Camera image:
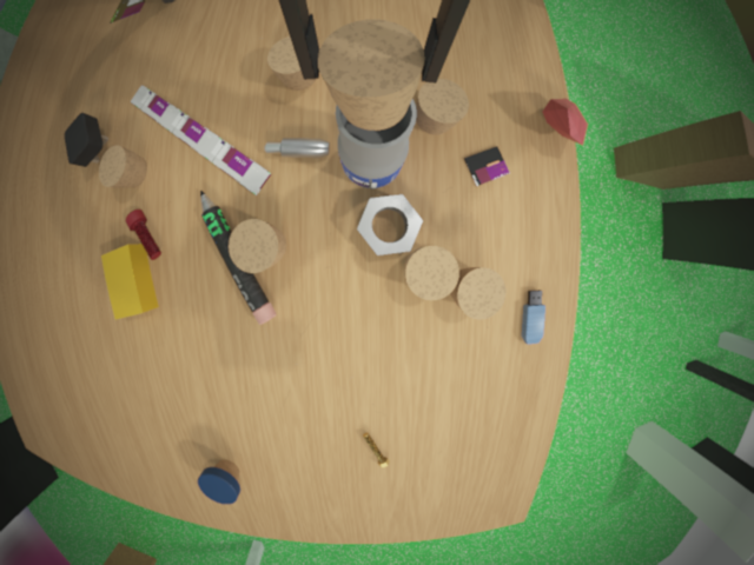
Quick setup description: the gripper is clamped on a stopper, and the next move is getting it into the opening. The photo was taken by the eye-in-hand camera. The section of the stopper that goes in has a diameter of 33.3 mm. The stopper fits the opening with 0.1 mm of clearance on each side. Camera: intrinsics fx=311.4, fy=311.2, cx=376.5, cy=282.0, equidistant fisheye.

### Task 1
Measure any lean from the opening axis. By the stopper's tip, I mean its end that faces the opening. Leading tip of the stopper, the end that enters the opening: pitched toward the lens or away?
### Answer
Toward the lens

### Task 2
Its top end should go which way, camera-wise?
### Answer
Toward the camera.

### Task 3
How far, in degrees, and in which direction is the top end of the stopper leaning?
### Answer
4° to the left

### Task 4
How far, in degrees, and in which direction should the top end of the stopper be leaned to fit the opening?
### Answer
4° to the right

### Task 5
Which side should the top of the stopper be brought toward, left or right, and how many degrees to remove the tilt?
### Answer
Right, 4°

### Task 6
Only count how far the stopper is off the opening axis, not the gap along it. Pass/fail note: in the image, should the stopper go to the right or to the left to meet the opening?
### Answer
To the right

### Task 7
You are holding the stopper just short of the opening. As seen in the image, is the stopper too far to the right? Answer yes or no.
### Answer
No

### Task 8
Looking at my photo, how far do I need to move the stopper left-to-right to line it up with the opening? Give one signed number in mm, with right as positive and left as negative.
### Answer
+1.1 mm
